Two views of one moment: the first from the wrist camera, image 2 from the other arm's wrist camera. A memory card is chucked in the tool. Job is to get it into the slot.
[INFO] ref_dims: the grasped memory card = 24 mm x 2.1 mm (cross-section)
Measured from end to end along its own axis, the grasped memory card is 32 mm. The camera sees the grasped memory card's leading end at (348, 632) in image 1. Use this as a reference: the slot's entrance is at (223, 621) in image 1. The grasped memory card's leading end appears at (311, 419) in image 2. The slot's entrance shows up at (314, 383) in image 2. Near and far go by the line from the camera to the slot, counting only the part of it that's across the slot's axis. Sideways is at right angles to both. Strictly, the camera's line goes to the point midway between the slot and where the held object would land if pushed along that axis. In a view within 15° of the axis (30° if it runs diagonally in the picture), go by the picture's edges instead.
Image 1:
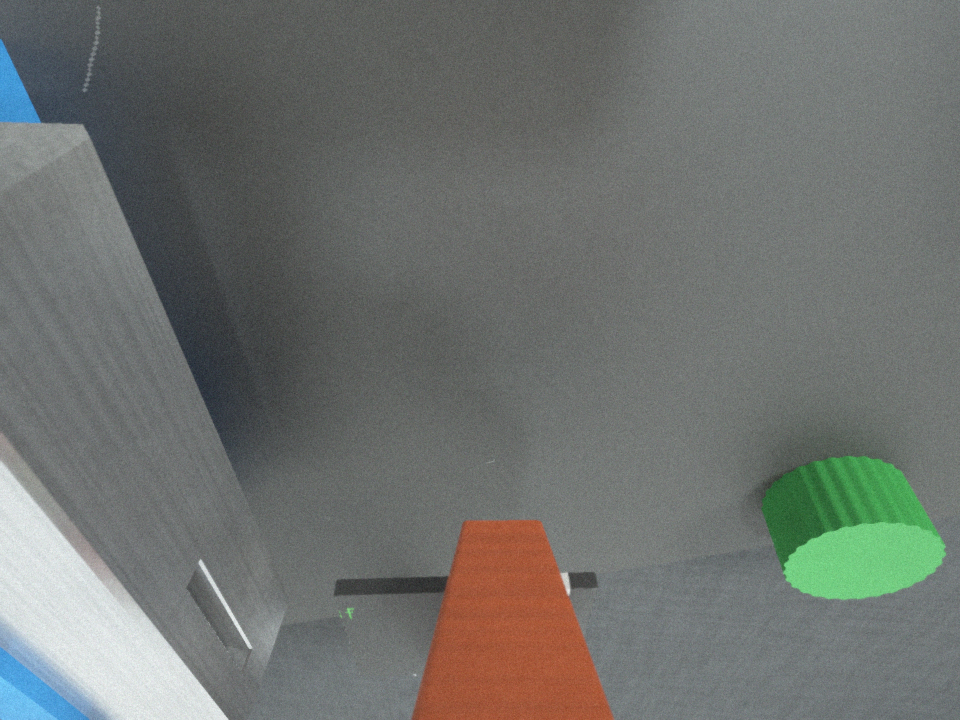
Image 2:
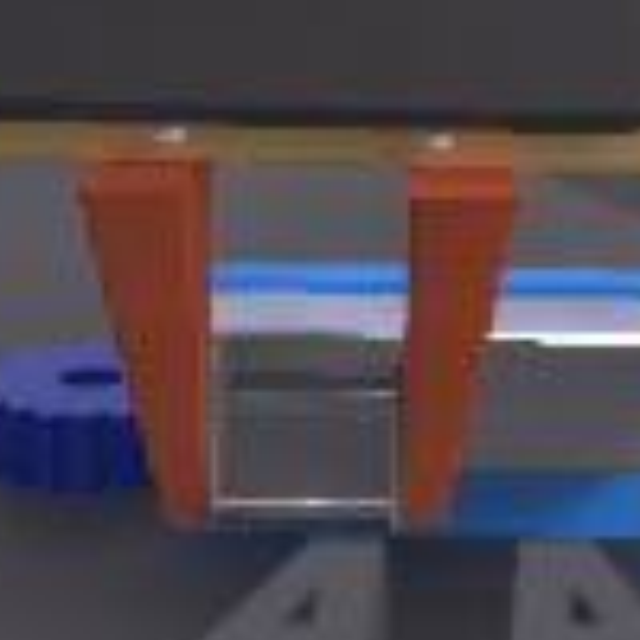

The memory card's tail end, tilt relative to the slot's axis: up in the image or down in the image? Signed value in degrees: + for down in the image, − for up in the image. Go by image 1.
-6.0
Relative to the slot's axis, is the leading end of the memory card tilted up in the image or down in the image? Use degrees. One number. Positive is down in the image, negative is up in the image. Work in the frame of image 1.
6.0
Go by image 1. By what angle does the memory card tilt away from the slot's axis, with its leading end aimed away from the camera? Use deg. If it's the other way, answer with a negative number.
-2.5
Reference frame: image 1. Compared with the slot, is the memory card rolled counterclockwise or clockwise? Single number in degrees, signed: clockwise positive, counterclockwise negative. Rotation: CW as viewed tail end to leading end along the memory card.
0.0
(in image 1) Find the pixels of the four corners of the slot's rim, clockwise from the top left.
(200, 562), (251, 649), (243, 672), (188, 587)
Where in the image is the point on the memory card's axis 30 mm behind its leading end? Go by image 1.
(570, 625)
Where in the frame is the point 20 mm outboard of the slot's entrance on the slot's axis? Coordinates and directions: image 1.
(367, 634)
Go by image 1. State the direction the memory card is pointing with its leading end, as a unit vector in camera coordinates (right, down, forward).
[-1.00, 0.02, -0.02]
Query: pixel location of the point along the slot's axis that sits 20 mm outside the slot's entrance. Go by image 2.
(308, 426)
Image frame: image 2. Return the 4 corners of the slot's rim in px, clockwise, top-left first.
(233, 371), (394, 374), (394, 394), (233, 391)
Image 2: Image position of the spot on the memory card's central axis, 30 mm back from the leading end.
(302, 515)
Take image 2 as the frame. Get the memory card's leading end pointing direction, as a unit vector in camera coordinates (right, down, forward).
[-0.04, -0.42, 0.91]
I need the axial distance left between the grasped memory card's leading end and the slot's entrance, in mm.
18 mm
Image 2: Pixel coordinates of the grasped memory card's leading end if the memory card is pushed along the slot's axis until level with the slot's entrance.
(316, 382)
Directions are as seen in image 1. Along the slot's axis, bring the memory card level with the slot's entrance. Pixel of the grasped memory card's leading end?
(222, 621)
